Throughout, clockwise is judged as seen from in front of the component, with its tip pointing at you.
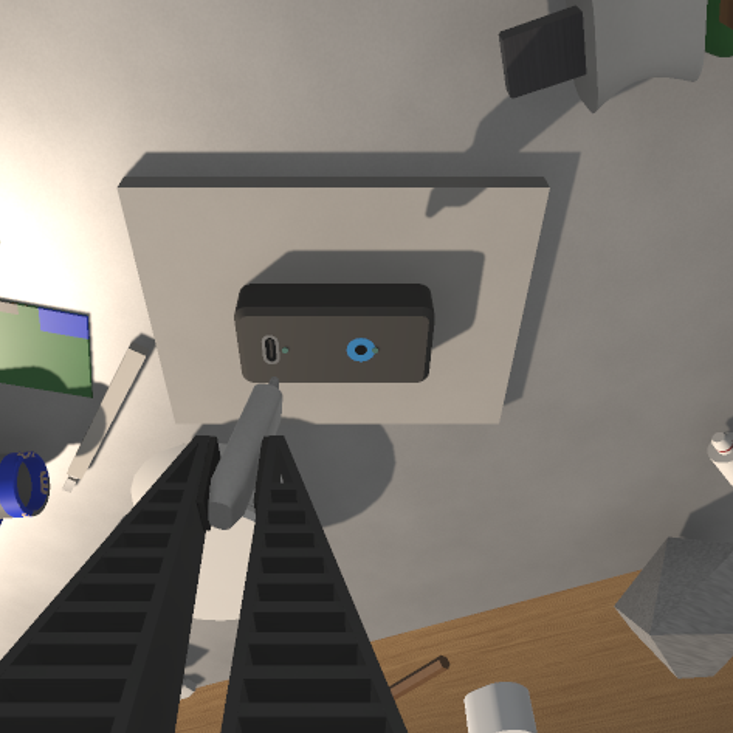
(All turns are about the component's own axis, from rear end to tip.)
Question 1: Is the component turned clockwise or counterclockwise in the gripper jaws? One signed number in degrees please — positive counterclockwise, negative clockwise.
7
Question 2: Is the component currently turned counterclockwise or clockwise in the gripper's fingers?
counterclockwise
